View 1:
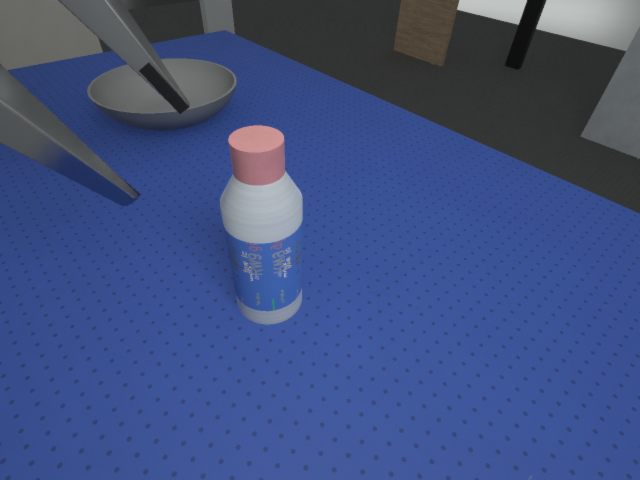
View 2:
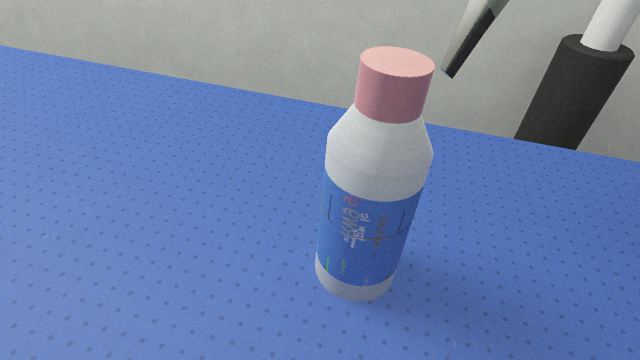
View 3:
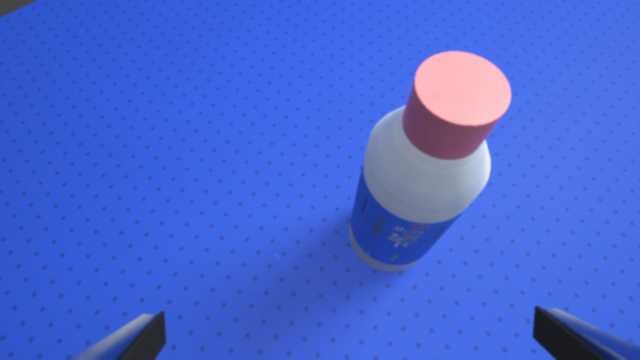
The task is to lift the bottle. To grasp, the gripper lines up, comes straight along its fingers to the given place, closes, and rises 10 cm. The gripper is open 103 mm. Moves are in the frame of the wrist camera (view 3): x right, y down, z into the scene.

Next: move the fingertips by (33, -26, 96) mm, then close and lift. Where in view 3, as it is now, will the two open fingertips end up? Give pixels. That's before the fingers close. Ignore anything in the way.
(300, 207) and (493, 205)

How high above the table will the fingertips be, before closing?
29 mm

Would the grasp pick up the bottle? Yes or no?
Yes

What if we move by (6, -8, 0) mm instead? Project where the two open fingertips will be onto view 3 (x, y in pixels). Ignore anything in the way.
(185, 296) and (552, 291)

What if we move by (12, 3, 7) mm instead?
(216, 327) and (561, 322)

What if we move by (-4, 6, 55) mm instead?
(208, 290) and (450, 287)
